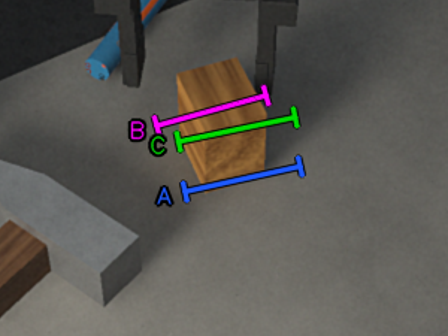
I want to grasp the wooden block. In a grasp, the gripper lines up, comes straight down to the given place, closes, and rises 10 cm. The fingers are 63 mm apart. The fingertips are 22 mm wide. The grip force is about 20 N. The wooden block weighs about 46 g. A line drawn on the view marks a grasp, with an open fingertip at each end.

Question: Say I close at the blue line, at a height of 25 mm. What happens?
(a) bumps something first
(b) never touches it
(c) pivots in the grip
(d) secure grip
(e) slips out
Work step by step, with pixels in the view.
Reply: Open fingertips: (185, 191) and (300, 166)
Way in: clear.
Between the pads: nothing. They close 4 mm to the side of it.
Answer: b
